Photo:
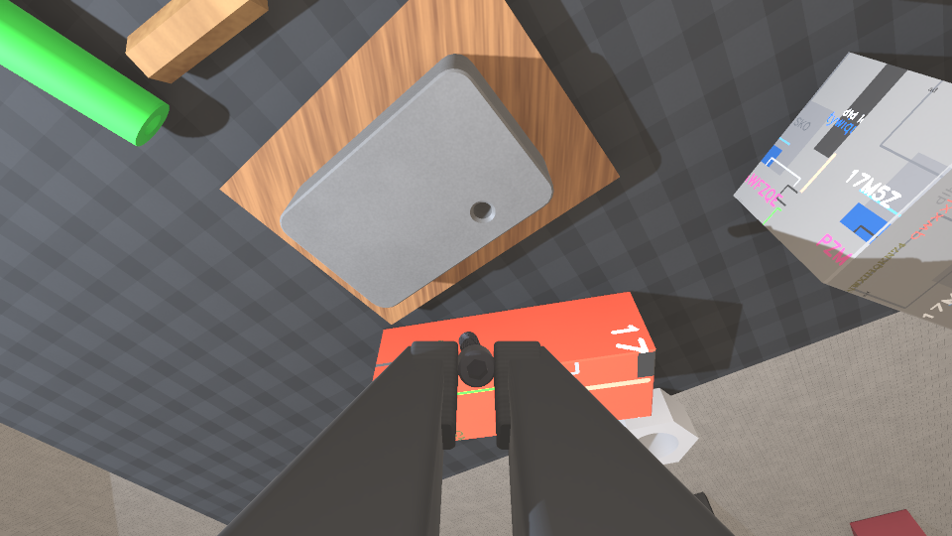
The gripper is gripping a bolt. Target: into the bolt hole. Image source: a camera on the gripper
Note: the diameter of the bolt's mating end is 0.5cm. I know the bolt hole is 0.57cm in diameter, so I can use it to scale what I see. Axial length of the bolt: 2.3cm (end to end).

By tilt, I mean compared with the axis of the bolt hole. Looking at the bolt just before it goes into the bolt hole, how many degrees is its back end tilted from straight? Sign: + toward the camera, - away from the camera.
+31°

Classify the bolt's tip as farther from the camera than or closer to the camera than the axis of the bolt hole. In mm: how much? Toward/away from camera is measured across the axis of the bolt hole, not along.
14.5 mm farther

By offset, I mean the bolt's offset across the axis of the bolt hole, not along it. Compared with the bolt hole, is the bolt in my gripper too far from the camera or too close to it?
It's too far from the camera.

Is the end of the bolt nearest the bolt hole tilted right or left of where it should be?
left

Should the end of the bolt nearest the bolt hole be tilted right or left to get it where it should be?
right
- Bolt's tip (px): (468, 340)
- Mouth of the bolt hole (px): (482, 212)
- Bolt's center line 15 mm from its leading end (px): (473, 357)
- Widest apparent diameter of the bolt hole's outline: 19 px
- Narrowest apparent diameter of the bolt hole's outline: 16 px
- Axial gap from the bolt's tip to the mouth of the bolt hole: 39.3 mm
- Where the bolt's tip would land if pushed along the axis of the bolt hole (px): (468, 252)
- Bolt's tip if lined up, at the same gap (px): (487, 296)
